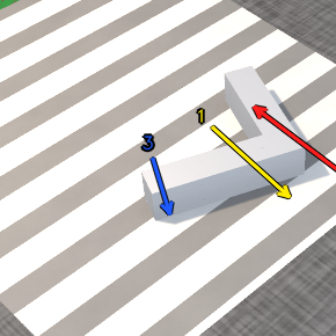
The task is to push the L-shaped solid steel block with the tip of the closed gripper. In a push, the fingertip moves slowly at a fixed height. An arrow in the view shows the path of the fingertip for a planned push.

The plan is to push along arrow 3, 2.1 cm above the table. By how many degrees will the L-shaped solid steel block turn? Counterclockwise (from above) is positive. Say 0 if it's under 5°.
26

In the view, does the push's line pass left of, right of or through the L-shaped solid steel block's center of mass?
Left of it

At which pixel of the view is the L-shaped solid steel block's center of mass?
(238, 147)

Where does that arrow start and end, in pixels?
From (152, 159) to (169, 213)
